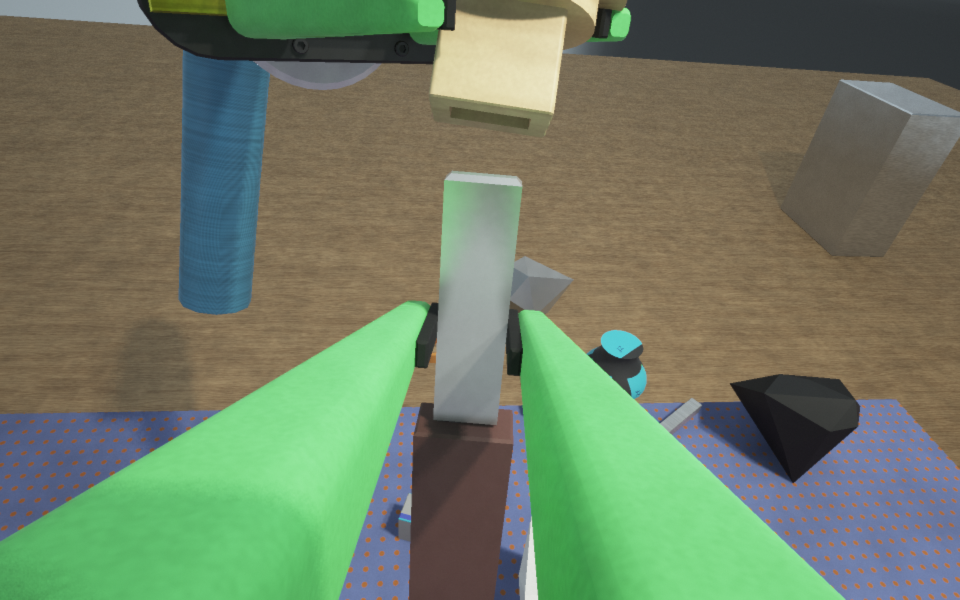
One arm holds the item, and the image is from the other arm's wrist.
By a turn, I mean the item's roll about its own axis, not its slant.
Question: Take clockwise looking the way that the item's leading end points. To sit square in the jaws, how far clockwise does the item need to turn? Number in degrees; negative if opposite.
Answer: -26
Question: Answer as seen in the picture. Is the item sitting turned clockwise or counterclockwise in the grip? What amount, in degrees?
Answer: 26° counterclockwise
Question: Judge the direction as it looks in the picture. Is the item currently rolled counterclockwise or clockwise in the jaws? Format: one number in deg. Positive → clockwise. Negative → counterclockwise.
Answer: -26
